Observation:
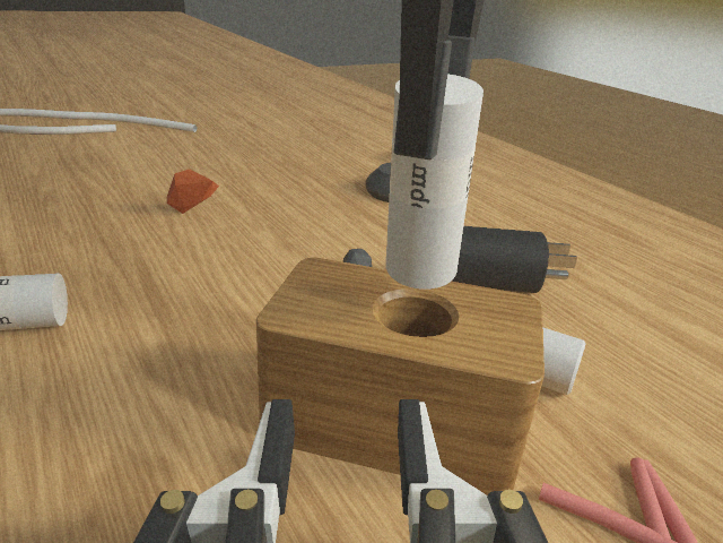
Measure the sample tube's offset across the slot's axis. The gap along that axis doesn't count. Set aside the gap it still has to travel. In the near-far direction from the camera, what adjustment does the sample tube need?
Move it nearer the camera.

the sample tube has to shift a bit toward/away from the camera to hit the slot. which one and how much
toward, 1.1 mm

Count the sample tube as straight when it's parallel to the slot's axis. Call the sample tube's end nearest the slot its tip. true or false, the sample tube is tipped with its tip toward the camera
false

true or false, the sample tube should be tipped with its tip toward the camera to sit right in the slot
true
